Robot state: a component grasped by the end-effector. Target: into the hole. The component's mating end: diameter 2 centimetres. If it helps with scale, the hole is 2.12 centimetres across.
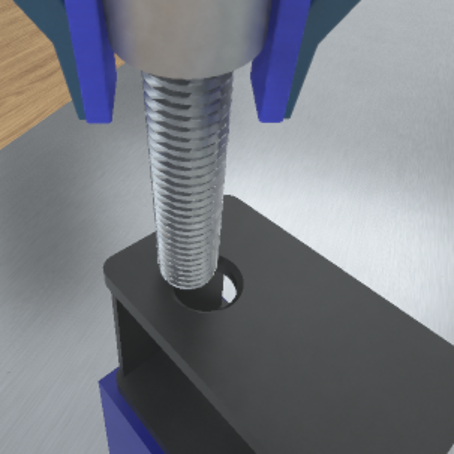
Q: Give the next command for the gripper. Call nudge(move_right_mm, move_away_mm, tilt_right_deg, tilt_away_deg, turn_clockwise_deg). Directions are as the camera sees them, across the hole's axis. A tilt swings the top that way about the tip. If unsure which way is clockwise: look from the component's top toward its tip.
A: nudge(6.0, -4.9, 0, 14, 0)
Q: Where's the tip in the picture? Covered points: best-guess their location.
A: (187, 263)
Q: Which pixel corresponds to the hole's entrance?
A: (205, 280)
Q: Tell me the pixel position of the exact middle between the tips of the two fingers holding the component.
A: (184, 99)
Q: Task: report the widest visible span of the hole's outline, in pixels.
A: 64
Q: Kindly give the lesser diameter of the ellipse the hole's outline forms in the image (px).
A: 50
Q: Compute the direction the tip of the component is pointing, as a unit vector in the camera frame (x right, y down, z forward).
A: [-0.01, 0.68, 0.73]
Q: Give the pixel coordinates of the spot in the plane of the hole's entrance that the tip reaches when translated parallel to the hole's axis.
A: (187, 268)
